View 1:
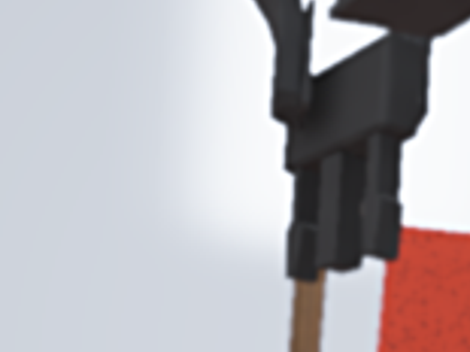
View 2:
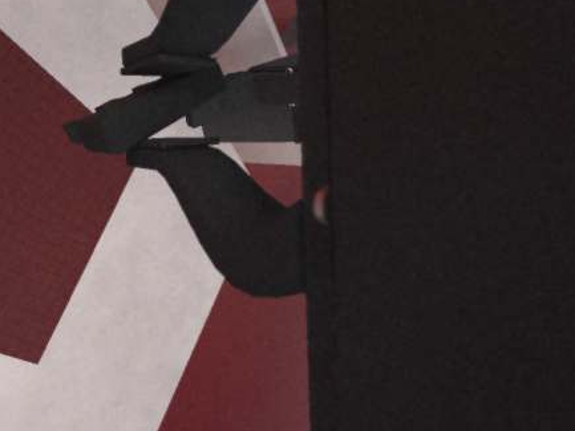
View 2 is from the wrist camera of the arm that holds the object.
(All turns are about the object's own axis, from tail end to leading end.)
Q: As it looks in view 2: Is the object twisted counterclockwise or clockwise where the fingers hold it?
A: Counterclockwise
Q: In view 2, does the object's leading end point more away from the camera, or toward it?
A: Away
